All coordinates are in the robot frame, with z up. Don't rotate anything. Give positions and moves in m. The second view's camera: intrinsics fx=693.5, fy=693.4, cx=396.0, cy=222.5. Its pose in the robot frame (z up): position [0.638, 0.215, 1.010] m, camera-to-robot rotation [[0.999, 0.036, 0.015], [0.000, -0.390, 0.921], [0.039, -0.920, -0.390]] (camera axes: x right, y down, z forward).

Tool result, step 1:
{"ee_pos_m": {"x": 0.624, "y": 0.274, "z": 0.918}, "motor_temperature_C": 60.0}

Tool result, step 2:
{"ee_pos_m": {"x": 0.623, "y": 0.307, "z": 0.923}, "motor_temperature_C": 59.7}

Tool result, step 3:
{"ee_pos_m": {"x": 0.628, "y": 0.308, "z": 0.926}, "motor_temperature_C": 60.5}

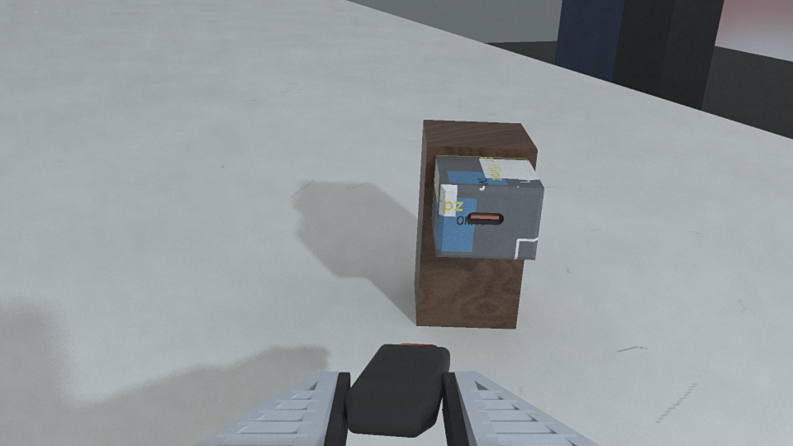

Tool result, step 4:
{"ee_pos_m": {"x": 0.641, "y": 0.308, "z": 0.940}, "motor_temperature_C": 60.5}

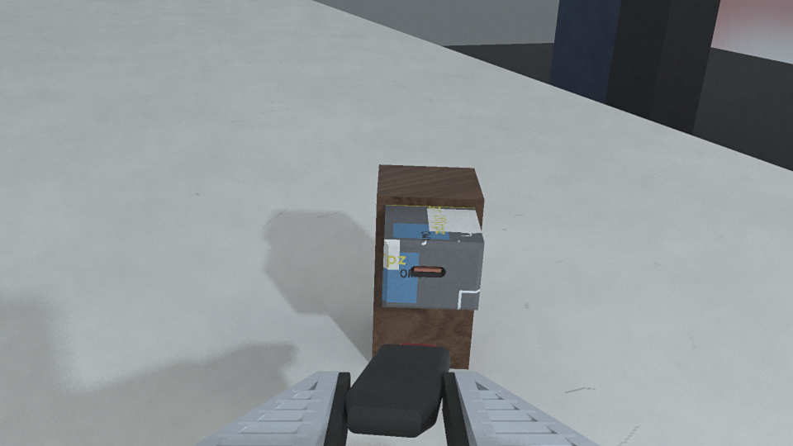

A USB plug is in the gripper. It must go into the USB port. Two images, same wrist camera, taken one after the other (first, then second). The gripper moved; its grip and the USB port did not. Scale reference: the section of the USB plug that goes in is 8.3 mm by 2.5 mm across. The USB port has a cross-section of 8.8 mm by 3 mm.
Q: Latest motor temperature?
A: 60.5 C

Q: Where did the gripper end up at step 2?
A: {"x": 0.623, "y": 0.307, "z": 0.923}
